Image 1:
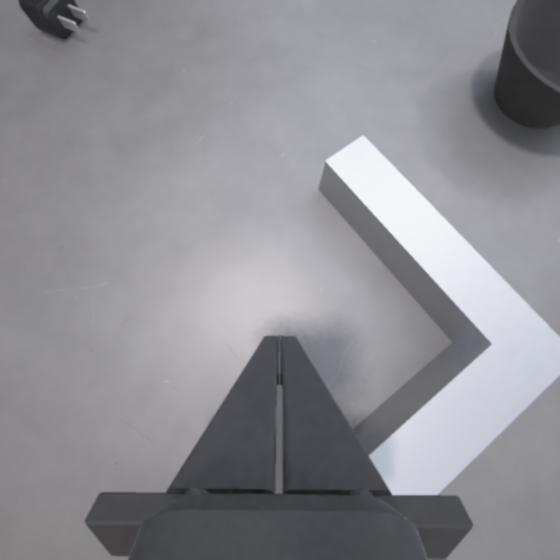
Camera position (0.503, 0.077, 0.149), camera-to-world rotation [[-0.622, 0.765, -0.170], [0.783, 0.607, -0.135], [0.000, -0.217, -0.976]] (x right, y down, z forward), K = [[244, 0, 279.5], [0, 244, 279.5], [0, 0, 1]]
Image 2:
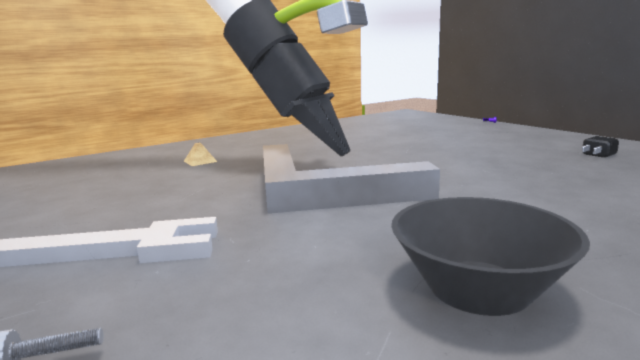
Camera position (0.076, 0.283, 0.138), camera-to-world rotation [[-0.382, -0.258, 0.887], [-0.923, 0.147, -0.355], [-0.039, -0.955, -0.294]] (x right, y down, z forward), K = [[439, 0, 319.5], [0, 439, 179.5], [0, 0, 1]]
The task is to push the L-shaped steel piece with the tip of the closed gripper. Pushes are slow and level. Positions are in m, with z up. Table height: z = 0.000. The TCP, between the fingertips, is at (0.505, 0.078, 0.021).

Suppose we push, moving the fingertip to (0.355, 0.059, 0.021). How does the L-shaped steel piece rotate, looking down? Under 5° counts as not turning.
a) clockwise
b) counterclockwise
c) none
a

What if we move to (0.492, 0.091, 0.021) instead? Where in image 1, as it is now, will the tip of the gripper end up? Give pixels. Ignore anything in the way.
(315, 334)

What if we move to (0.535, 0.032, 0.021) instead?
(173, 329)

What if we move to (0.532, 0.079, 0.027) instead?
(245, 387)

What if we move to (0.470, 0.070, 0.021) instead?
(308, 277)

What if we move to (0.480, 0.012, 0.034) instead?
(209, 217)

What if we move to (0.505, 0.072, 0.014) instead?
(270, 331)

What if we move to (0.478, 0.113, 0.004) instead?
(355, 339)
